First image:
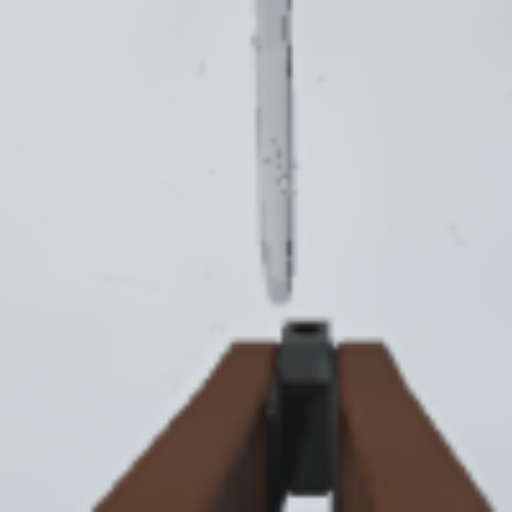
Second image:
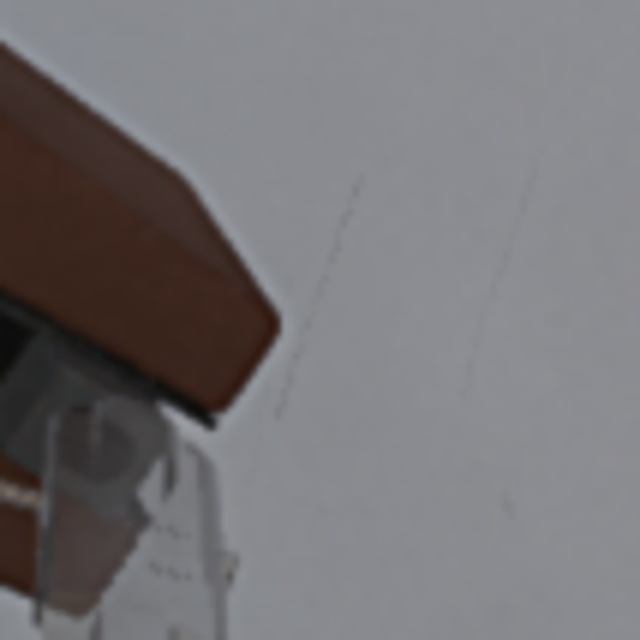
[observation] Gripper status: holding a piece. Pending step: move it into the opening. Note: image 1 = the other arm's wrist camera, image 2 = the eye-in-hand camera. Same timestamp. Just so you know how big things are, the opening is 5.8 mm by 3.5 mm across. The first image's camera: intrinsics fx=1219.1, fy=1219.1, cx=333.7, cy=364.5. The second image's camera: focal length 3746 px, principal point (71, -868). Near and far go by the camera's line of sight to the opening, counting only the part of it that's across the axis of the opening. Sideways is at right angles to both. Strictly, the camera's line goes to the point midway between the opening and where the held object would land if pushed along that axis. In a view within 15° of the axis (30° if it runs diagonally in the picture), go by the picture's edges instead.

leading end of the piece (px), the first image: (278, 295)
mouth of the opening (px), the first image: (306, 328)
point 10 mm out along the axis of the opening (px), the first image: (306, 257)
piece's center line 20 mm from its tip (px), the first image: (275, 159)
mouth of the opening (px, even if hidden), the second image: (91, 446)
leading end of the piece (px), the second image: (133, 424)
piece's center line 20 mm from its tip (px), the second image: (132, 540)
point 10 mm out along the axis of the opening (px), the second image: (127, 524)
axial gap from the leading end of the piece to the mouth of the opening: 4.9 mm
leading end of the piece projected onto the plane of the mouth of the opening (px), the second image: (115, 387)
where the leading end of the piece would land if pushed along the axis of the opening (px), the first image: (278, 329)
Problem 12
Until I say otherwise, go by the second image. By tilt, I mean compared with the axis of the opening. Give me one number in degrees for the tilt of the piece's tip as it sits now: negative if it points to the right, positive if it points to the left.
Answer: -8.3°
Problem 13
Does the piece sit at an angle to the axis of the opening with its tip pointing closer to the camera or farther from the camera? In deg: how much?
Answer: 13.3° farther
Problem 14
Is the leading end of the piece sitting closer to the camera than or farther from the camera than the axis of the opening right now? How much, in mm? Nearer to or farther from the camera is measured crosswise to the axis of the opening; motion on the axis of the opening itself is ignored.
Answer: 2.7 mm closer
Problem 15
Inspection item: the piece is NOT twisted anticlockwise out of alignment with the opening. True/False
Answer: False
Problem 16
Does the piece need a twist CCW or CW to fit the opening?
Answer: It needs a 15.5° twist CW.
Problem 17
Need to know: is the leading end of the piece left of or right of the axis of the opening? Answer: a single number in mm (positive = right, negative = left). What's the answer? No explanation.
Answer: 2.9
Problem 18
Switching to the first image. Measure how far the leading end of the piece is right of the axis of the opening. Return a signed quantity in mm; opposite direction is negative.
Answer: -3.9
